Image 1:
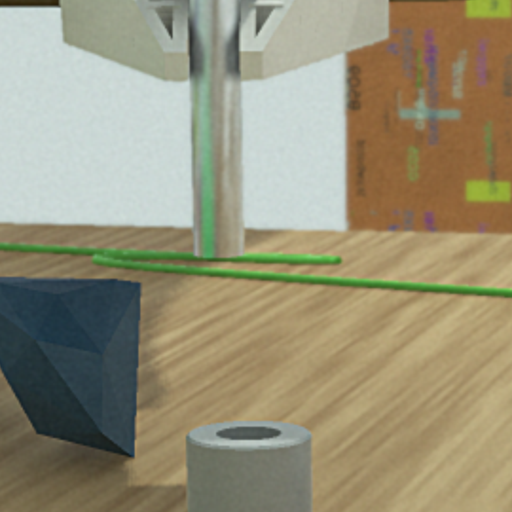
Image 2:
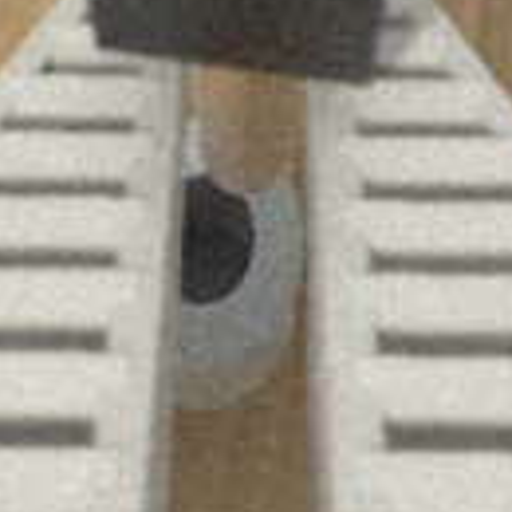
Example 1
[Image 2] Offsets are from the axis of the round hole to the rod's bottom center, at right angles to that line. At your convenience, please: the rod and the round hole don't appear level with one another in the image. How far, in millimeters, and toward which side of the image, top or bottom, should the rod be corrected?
Toward the bottom, 1.0 mm

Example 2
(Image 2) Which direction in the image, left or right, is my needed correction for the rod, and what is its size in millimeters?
Left, 3.6 mm
